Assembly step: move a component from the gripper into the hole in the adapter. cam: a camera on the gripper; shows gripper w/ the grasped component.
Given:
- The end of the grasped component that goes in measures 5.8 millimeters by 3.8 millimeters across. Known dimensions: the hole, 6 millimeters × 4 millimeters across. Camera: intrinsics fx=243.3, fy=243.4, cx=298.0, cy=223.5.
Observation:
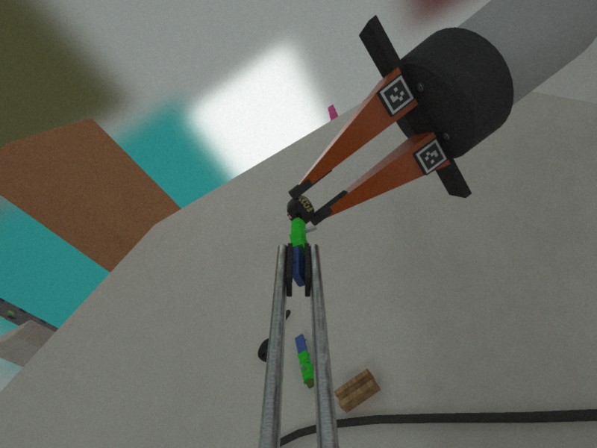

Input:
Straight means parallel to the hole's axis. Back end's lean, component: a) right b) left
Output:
b
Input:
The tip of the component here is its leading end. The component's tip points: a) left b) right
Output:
b
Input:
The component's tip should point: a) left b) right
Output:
a
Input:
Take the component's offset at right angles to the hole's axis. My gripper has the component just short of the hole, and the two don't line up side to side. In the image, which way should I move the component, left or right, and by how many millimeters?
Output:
Right, 1.0 mm
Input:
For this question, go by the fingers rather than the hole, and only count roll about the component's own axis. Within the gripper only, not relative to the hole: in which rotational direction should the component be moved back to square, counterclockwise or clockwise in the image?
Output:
Clockwise
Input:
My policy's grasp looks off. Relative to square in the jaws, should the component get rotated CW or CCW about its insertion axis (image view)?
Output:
CW
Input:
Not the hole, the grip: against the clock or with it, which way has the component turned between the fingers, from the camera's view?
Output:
against
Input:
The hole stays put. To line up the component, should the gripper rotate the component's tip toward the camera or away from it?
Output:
Rotate the tip 20° away from the camera.
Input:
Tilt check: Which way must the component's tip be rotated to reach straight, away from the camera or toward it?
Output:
The tip must be rotated 20° away from the camera.
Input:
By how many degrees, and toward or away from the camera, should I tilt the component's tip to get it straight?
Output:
20 degrees, away from the camera.
